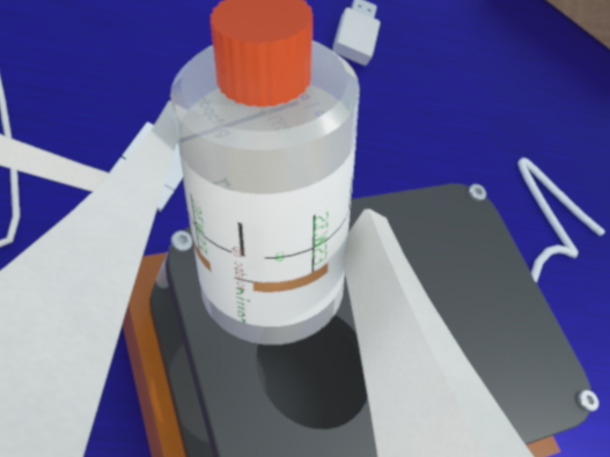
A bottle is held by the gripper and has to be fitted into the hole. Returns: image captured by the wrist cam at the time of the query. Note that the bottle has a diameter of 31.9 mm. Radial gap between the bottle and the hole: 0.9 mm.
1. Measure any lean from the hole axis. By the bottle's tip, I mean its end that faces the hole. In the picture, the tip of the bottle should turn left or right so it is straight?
left
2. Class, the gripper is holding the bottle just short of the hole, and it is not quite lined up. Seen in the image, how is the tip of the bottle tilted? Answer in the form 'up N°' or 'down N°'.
down 14°
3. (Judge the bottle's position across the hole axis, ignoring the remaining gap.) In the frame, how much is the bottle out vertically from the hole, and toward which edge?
5 mm, toward the top edge
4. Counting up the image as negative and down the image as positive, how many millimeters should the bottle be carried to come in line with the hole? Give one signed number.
+5 mm
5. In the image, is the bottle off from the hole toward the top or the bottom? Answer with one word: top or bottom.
top
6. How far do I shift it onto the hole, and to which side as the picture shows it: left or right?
24 mm to the right
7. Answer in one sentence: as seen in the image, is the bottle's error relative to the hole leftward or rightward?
Its error is leftward.
